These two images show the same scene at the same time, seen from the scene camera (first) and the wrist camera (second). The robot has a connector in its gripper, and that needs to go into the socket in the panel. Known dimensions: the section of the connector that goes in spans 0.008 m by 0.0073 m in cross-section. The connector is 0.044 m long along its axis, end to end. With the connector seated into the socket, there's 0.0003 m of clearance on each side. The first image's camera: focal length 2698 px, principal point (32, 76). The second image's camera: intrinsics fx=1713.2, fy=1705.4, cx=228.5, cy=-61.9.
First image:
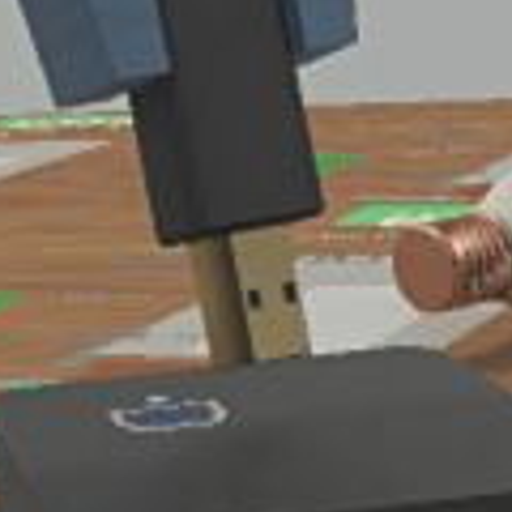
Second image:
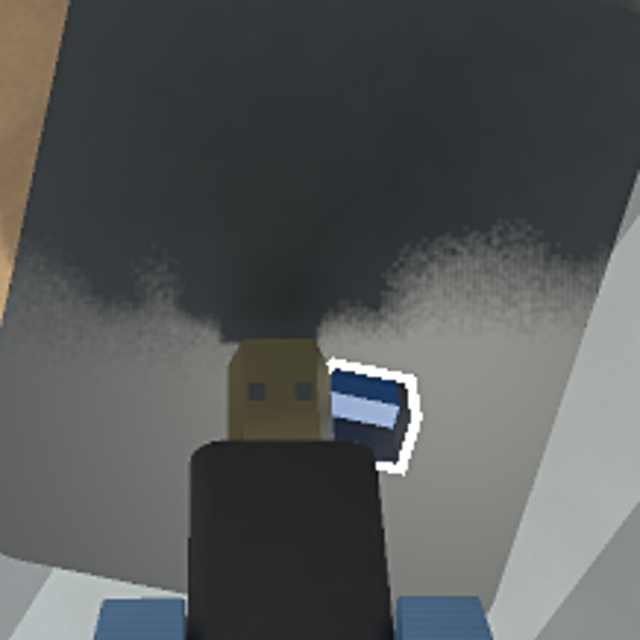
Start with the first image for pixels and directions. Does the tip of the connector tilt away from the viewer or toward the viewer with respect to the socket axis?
Toward
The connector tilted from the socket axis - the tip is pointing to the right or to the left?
Right
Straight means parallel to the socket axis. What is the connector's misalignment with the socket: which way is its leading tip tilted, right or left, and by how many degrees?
Right, 7.0 degrees
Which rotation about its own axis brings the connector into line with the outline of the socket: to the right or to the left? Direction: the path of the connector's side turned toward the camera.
Left
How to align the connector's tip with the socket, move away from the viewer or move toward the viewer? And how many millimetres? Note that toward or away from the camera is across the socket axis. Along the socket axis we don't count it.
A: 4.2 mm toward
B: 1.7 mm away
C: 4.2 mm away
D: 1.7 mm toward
C
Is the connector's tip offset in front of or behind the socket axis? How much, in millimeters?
In front, 4.2 mm
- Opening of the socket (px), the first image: (171, 417)
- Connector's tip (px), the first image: (268, 362)
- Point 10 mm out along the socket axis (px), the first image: (162, 310)
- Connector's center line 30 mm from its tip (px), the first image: (202, 39)
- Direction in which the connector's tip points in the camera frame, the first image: [0.19, 0.97, -0.12]
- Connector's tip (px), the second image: (277, 370)
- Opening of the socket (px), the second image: (359, 414)
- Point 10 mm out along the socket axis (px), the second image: (364, 489)
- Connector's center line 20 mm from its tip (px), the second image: (286, 582)
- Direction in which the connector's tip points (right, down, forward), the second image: [0.00, -0.52, 0.85]
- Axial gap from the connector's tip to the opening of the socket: 5.3 mm
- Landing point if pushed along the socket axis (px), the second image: (278, 334)
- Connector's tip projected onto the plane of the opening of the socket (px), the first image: (273, 420)
